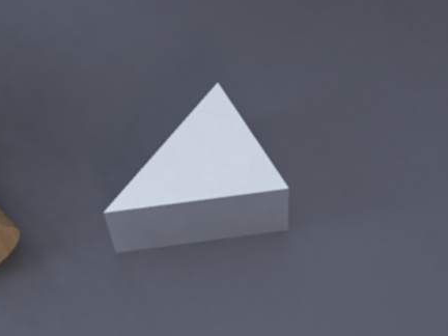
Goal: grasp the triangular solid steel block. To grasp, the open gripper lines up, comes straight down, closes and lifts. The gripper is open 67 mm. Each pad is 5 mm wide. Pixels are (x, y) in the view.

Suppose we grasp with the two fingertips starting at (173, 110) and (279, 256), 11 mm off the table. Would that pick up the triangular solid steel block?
Yes.
